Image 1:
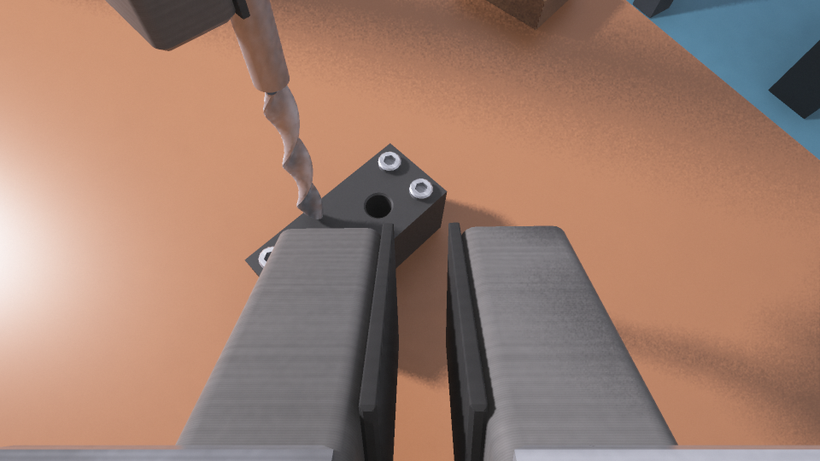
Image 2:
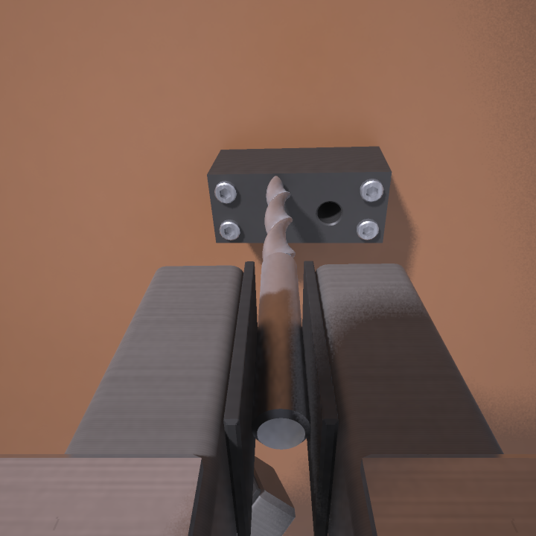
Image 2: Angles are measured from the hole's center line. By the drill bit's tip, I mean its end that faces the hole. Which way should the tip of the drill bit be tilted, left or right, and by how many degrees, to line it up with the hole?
Right, 3 degrees
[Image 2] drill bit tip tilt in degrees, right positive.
-3
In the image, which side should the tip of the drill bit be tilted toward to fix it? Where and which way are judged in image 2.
Right
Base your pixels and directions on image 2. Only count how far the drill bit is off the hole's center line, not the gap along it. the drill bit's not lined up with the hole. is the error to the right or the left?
to the left
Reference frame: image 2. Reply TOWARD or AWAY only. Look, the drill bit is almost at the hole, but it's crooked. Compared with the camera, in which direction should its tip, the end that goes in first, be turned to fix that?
TOWARD
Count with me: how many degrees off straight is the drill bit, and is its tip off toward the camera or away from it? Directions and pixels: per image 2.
3 degrees, away from the camera.
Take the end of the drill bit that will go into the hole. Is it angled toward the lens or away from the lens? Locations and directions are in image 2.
Away from the lens
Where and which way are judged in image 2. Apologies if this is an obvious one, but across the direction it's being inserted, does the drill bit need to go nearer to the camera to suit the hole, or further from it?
further
